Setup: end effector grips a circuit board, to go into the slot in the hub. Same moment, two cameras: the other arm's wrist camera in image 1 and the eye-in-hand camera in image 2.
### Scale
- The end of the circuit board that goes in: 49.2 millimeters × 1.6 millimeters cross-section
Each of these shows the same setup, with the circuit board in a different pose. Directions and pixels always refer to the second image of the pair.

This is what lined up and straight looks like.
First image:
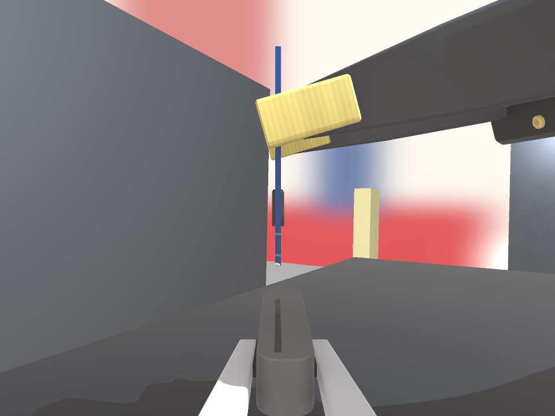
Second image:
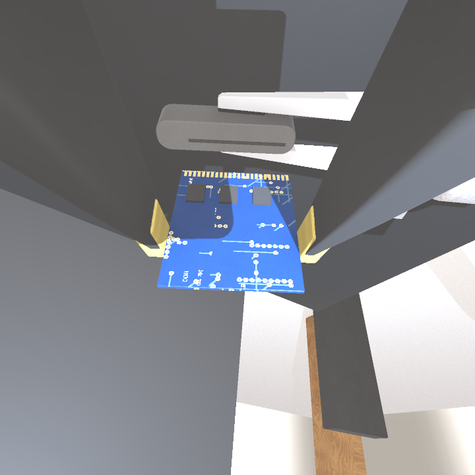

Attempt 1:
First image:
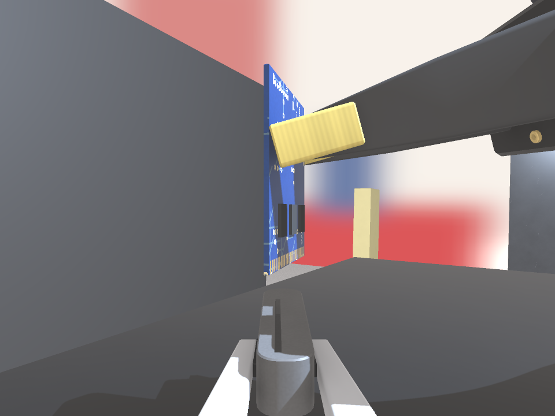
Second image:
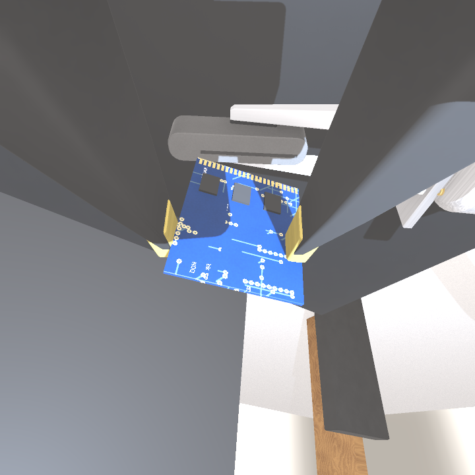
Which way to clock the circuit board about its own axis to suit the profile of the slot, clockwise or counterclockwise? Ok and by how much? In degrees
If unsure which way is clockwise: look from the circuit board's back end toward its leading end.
counterclockwise, 15 degrees

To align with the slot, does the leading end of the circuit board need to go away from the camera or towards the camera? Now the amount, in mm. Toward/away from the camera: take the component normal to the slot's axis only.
away, 3 mm

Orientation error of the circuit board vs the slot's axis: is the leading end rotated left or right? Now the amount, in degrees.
right, 4 degrees
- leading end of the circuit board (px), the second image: [249, 174]
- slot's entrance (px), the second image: [248, 154]
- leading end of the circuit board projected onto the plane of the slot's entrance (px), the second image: [249, 148]

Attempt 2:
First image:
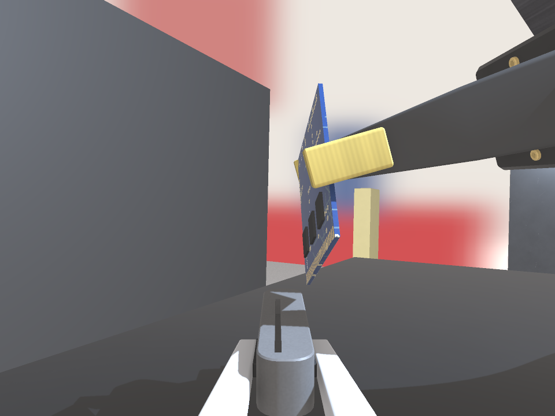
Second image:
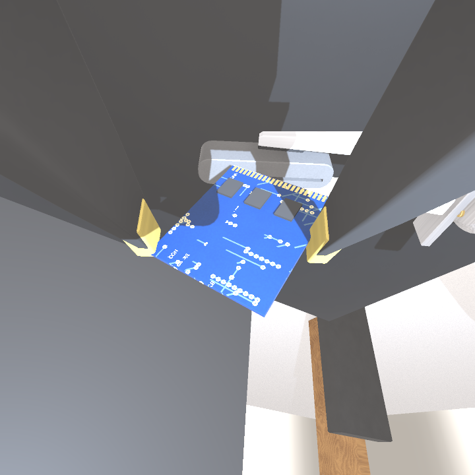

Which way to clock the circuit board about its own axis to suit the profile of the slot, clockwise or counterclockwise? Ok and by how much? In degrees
clockwise, 6 degrees

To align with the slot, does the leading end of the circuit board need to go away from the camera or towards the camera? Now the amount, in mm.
away, 15 mm

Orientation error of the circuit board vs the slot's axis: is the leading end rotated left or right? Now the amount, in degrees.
right, 30 degrees
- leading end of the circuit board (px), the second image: [279, 181]
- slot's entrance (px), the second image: [275, 178]
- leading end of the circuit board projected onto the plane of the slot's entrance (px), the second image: [277, 155]

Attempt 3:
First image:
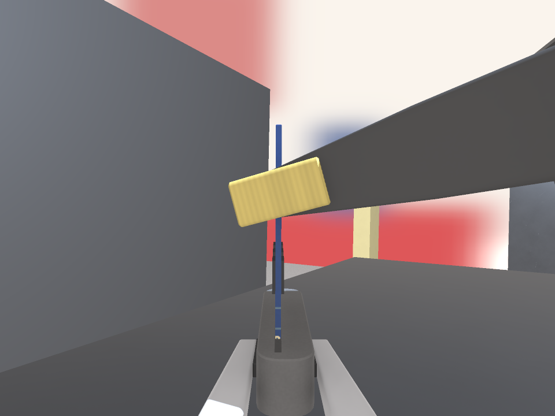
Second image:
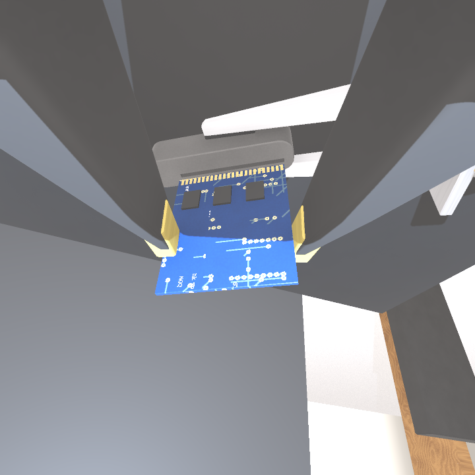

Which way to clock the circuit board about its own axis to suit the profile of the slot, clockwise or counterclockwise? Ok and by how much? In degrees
0 degrees

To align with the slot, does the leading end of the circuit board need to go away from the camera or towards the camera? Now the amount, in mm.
0 mm

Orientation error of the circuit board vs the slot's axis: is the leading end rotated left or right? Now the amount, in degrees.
0 degrees
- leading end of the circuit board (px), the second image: [230, 173]
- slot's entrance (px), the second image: [230, 168]
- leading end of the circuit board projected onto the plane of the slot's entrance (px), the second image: [230, 168]

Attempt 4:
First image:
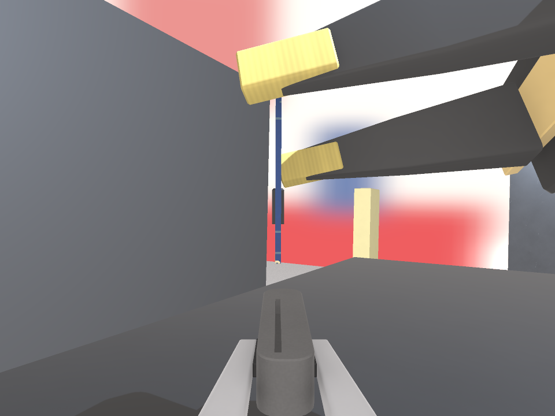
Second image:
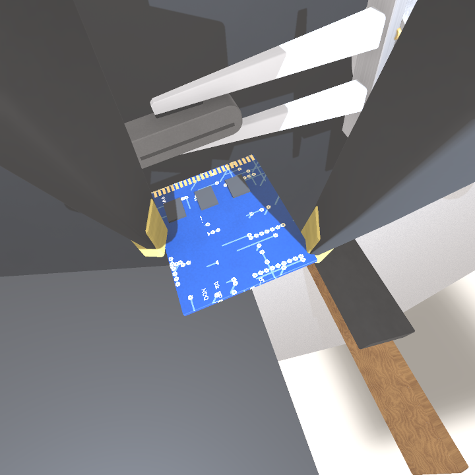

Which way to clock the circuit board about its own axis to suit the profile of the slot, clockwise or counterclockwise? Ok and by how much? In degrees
0 degrees

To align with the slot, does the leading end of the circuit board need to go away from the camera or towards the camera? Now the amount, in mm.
0 mm

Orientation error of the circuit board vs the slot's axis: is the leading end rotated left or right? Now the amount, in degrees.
0 degrees
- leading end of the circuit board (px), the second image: [202, 174]
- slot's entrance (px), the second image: [188, 141]
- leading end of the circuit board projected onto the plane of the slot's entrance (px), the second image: [188, 141]
